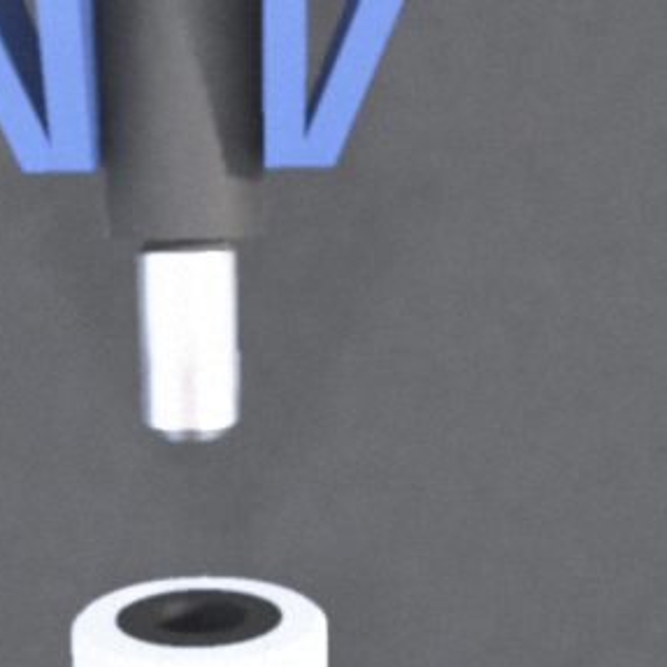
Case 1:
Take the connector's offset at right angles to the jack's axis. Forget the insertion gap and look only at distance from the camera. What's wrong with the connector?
Too far from the camera.
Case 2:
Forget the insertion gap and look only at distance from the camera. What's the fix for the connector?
Move it toward the camera.
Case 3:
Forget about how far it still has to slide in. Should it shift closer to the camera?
Yes
